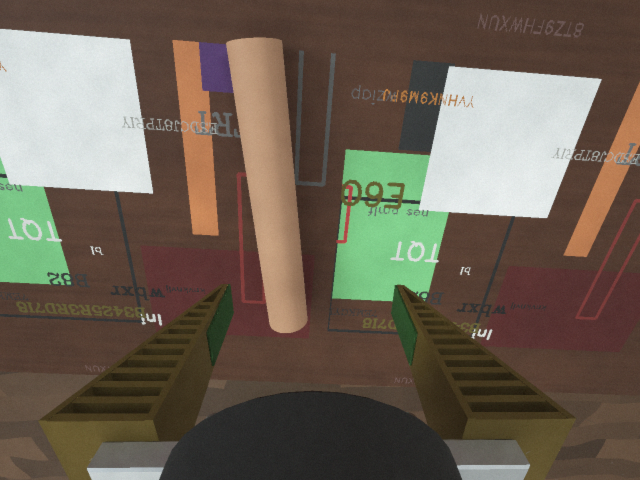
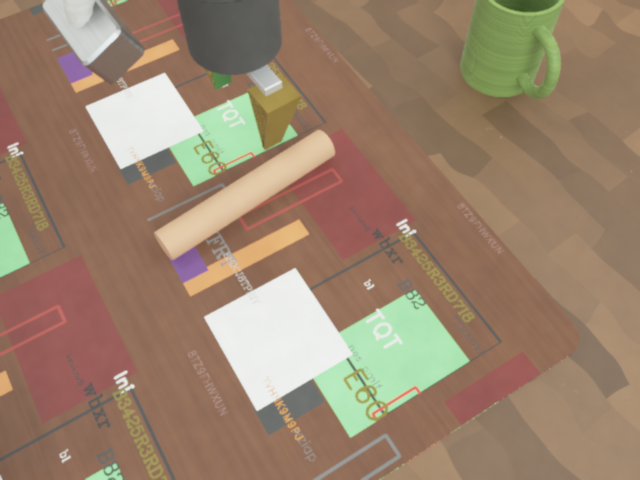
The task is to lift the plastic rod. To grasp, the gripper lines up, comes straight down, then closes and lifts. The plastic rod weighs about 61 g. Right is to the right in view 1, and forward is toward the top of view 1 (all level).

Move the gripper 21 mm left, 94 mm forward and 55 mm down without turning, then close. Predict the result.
It's held firmly, and lifts cleanly.

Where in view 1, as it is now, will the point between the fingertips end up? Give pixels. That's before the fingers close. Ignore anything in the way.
(261, 41)

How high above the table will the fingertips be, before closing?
14 mm

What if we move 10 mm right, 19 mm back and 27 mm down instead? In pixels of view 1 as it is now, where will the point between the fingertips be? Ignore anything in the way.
(333, 299)

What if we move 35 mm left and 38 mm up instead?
(187, 379)

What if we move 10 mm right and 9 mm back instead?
(337, 317)

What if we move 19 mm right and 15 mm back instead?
(360, 328)

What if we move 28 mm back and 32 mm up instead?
(313, 422)

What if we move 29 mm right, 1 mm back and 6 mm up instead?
(388, 310)

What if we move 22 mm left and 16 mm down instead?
(262, 278)
